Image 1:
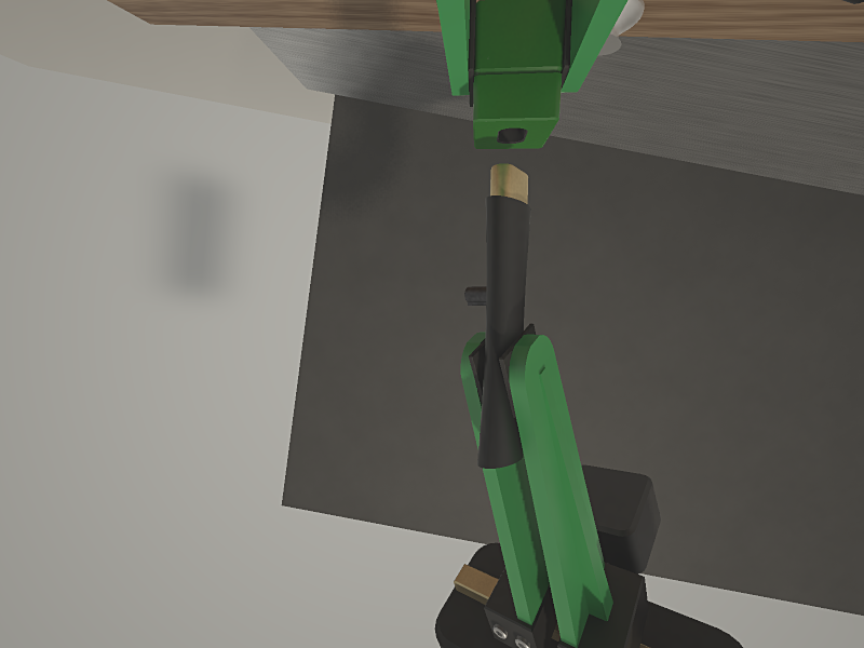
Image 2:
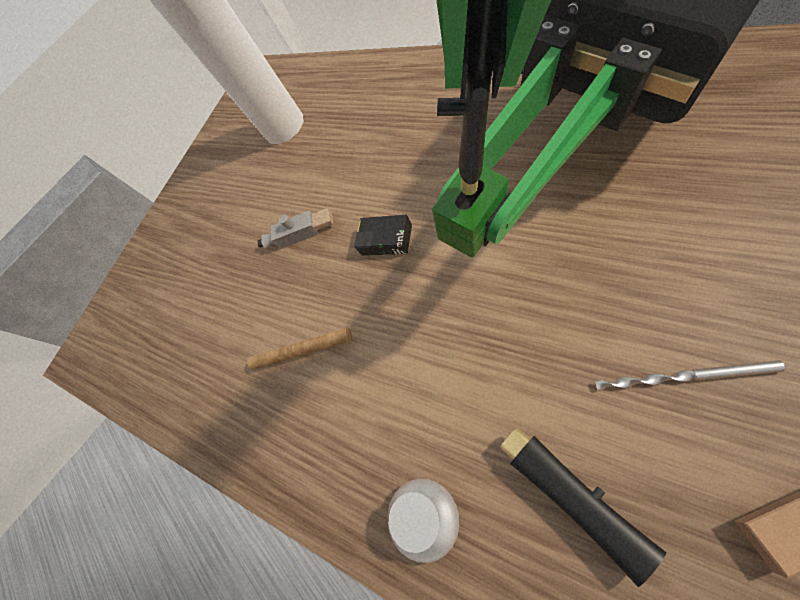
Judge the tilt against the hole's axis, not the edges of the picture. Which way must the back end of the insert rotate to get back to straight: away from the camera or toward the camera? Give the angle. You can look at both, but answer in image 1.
Away from the camera, 9°
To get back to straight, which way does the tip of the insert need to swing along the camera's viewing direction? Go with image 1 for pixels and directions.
Toward the camera
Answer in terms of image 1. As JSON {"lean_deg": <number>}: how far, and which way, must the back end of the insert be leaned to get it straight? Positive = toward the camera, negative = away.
{"lean_deg": -9}
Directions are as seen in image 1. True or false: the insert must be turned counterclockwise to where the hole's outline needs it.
False
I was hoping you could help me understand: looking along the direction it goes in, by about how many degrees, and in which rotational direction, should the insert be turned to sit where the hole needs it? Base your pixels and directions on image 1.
33° clockwise
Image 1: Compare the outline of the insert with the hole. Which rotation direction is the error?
Counterclockwise
